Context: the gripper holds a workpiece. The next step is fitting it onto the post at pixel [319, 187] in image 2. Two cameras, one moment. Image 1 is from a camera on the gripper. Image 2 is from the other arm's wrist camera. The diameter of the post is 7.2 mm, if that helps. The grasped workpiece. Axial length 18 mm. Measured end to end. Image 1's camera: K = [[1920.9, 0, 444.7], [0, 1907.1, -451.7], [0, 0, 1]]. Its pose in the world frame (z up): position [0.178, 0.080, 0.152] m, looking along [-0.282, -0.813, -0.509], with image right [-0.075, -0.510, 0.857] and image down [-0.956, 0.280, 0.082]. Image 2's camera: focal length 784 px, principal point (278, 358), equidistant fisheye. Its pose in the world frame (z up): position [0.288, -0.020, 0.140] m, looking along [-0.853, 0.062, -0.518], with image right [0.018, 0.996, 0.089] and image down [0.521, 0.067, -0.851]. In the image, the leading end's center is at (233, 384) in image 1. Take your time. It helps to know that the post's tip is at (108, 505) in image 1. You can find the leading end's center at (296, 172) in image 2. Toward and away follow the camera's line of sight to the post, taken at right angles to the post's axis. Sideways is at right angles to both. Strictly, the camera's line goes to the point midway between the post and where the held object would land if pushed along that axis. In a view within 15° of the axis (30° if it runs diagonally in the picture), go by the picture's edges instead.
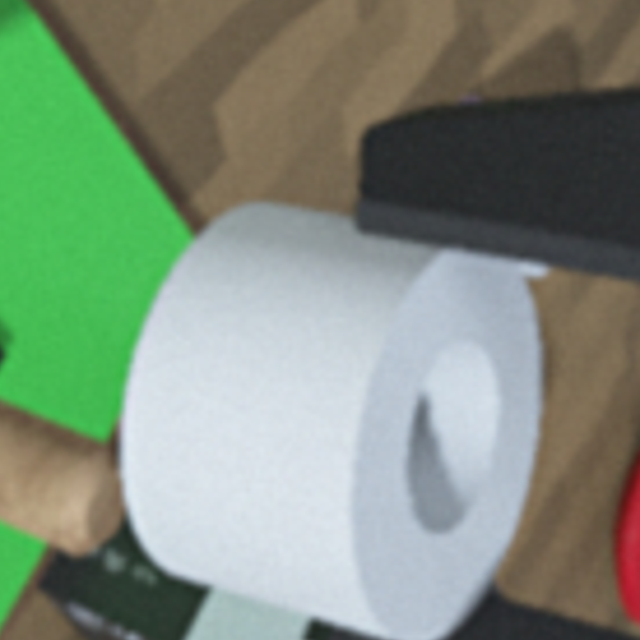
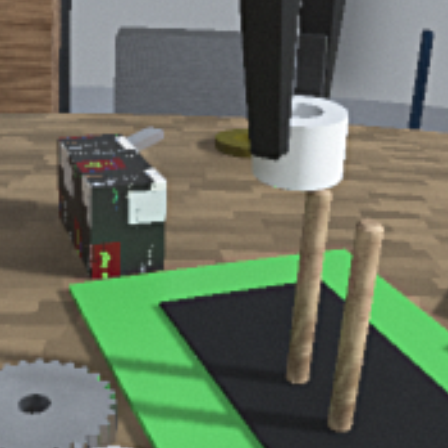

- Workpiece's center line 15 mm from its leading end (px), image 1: (416, 427)
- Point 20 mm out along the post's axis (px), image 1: (348, 610)
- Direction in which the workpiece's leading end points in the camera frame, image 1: [-0.86, 0.03, 0.51]
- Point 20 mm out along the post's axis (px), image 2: (327, 119)
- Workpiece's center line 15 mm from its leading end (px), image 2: (300, 120)
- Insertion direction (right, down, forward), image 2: [-0.09, 0.85, 0.52]
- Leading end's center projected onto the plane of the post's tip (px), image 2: (294, 193)
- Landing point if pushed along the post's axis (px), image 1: (163, 357)
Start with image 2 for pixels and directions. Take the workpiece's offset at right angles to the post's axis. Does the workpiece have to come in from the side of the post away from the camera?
No
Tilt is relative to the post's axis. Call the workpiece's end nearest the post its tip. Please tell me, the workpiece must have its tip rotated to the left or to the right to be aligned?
To the left.
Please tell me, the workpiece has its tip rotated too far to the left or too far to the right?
Too far to the right.
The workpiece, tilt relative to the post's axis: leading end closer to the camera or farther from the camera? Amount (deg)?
Farther, 6 degrees
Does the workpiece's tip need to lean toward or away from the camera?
It needs to lean toward the camera.
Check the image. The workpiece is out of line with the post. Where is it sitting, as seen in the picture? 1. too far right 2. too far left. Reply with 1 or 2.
2
